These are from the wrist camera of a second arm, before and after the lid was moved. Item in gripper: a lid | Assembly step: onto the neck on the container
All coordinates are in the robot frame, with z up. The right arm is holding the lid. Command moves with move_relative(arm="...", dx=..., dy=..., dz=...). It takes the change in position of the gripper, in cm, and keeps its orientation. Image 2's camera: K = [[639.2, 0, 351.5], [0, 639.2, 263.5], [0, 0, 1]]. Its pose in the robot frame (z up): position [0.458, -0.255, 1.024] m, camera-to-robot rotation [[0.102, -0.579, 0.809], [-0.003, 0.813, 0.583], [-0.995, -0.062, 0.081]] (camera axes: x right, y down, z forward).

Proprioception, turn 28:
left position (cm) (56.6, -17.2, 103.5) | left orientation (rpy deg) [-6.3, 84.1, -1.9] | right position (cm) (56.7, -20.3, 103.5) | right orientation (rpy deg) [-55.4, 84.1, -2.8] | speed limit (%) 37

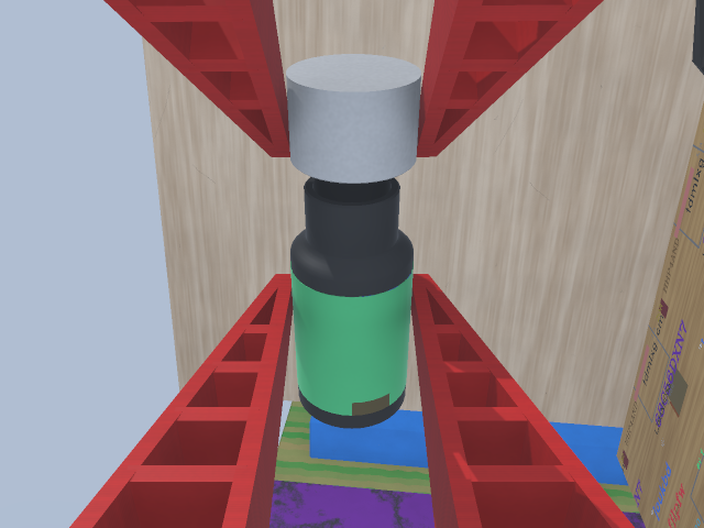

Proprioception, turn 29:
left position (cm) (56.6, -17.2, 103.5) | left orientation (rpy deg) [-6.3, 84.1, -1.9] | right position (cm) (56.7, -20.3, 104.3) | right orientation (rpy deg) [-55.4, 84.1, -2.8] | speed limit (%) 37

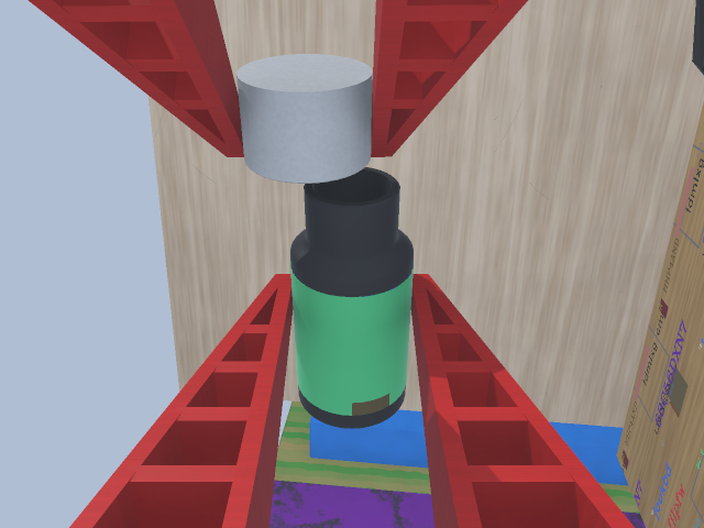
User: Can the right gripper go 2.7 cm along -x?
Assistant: move_relative(arm="right", dx=-2.7, dy=0.0, dz=0.0)
